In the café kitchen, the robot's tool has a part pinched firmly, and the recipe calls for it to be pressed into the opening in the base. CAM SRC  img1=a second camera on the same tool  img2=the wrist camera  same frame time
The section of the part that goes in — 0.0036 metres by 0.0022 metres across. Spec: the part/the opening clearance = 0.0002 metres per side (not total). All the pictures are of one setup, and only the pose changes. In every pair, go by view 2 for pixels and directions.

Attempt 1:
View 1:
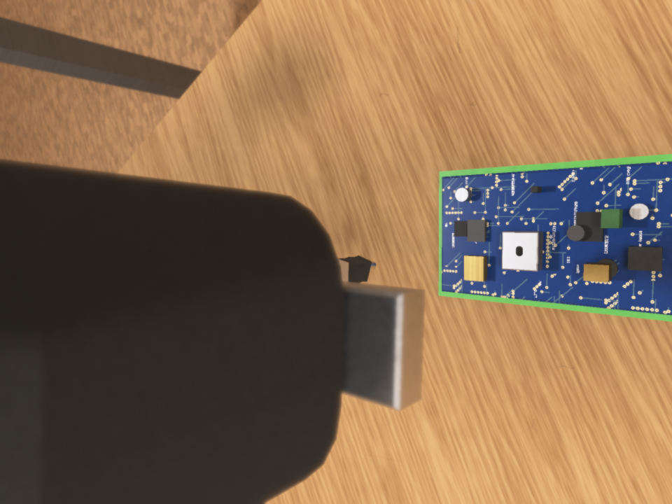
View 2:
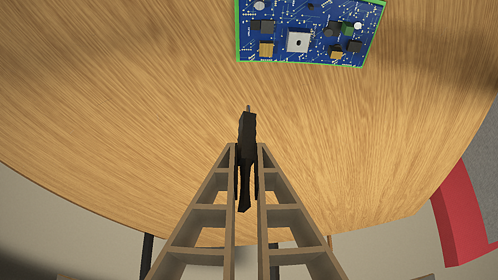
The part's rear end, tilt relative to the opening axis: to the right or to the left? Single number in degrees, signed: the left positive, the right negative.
+2

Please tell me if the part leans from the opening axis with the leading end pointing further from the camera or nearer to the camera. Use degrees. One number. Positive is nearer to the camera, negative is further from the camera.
0

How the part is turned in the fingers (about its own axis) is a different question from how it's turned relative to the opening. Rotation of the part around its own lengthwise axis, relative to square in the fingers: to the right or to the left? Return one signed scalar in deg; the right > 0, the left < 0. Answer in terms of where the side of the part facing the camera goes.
+18

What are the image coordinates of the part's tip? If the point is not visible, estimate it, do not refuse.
x=247, y=107

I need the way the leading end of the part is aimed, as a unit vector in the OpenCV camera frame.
[0.03, -0.83, 0.56]

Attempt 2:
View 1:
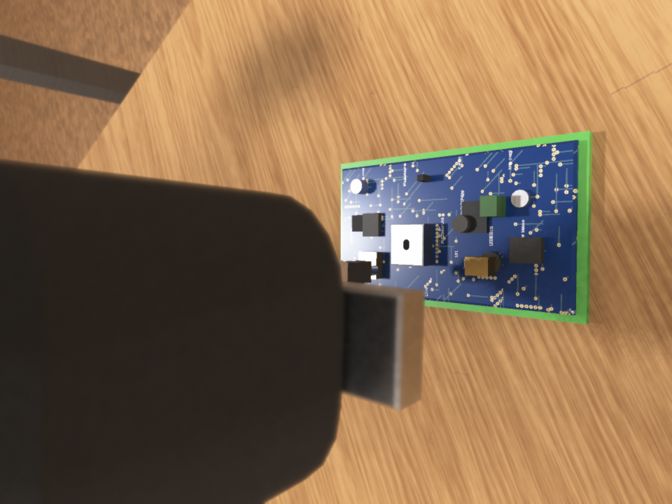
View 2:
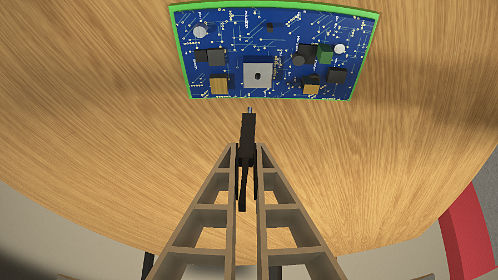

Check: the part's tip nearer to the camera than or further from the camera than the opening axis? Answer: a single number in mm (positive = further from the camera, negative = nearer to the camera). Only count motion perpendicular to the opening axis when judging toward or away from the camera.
+8.7

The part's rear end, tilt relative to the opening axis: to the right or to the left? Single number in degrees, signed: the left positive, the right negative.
+3

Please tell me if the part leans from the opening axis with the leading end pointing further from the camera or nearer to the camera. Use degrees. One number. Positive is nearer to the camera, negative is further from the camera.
0

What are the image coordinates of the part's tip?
x=249, y=109

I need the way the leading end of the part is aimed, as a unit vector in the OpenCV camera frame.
[0.07, -0.80, 0.60]
